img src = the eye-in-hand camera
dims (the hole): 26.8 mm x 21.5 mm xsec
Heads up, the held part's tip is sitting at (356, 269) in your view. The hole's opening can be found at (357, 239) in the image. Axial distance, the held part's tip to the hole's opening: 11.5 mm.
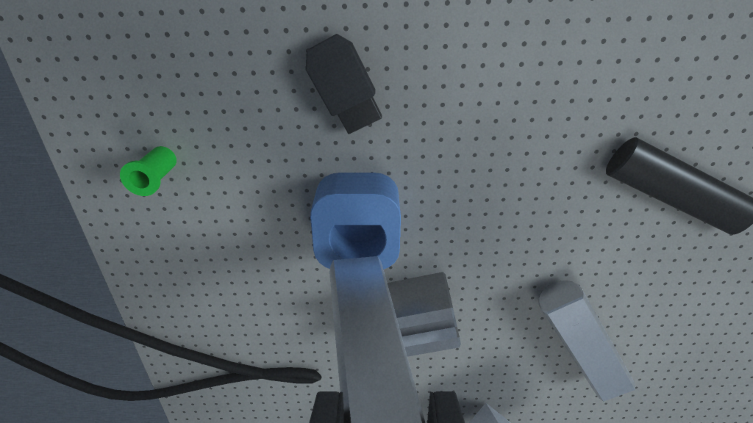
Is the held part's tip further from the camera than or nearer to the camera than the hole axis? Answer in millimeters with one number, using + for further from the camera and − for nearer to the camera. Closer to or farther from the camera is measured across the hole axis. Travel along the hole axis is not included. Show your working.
Leading end at (356, 269), hole at (357, 239)
Gap along the axis ≈ 11.5 mm
Pushed straight in, it lands at (357, 254)
Its miss has a component of 15.0 px further from the camera
Scale that way ≈ 1.7 px/mm
Offset = 15.0 / 1.7 = 8.8 mm
Answer: 8.8

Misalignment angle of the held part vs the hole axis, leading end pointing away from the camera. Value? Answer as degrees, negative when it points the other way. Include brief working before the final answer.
If it were straight, the held part would be seen about 38° from end-on
It's seen about 37° from end-on
Its tail end leans 38 - 37 = 1° nearer to the camera, so its leading end points further from the camera
Answer: 1

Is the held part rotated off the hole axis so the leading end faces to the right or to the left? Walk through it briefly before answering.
Leading end at (356, 269)
50 mm back along its center line: (370, 352)
If it were straight, that would be at (349, 354)
The difference has a component of 20.8 px to the right
At about 2.77 px/mm, that's 20.8 / 2.77 = 7.5 mm
Its tail end leans asin(7.5 / 50) = 9° that way, so its leading end points to the left
Answer: left
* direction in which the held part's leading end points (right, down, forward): [-0.15, -0.48, 0.86]
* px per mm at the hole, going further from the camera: 1.7
